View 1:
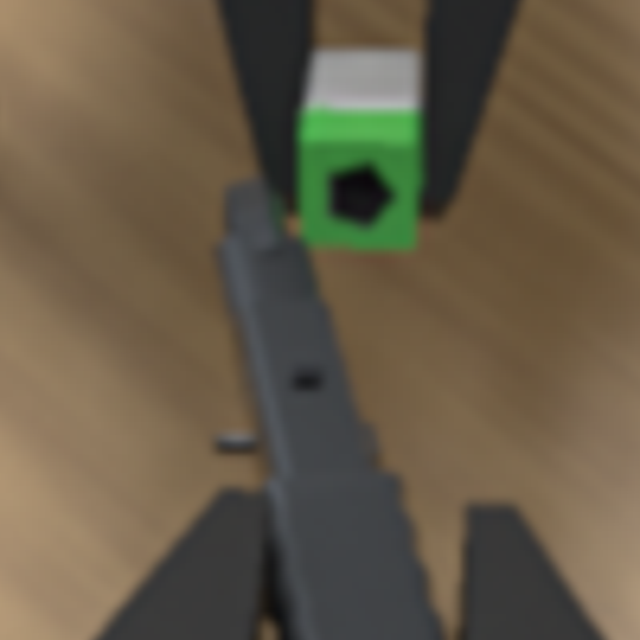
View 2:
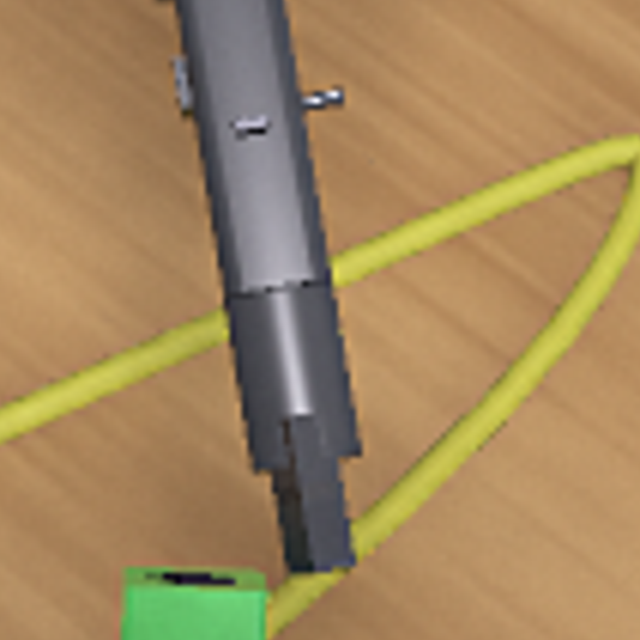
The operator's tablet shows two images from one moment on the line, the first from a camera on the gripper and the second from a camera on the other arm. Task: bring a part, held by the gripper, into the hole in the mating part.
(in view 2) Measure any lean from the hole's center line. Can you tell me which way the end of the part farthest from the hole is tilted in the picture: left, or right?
Left
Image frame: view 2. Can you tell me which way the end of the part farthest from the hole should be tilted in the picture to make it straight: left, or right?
Right
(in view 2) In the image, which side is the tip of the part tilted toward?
Right
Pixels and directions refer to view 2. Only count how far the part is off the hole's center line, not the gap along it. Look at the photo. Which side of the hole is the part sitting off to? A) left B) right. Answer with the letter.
B
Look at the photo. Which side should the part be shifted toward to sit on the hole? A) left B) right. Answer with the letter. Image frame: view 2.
A
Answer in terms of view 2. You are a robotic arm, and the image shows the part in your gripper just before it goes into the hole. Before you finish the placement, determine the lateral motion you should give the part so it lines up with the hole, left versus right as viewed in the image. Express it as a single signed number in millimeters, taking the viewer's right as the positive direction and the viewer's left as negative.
-8.5 mm
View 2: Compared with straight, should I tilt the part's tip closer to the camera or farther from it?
Farther from the camera.
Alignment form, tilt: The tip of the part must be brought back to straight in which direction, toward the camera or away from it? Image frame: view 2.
The tip must be brought back 12° away from the camera.
